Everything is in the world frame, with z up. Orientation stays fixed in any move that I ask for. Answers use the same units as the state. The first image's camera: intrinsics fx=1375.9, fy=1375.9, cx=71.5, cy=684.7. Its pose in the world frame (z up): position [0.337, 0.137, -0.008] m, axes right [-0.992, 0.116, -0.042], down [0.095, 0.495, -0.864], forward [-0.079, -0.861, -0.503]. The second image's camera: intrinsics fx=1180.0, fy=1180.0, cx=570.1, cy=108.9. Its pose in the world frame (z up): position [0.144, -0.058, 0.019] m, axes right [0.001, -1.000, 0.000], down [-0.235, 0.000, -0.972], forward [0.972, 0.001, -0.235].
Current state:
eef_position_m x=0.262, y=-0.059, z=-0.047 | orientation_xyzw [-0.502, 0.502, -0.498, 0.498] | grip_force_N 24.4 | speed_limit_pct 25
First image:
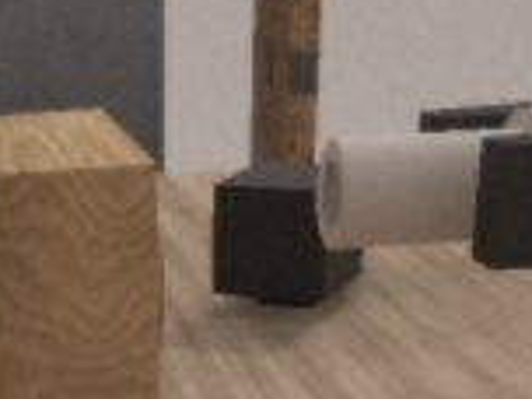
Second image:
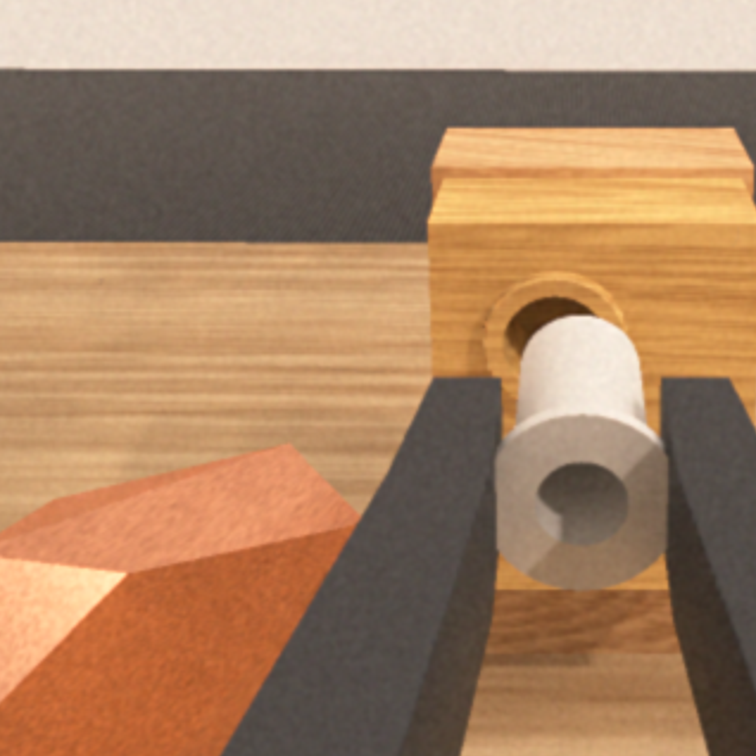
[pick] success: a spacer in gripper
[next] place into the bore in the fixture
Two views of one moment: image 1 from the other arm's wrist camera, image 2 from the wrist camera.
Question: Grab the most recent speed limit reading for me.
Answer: 25%
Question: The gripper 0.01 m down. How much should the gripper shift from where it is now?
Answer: x=0.000, y=0.000, z=-0.010
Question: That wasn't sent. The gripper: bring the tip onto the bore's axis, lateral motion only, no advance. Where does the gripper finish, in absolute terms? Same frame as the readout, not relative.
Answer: x=0.262, y=-0.056, z=-0.056
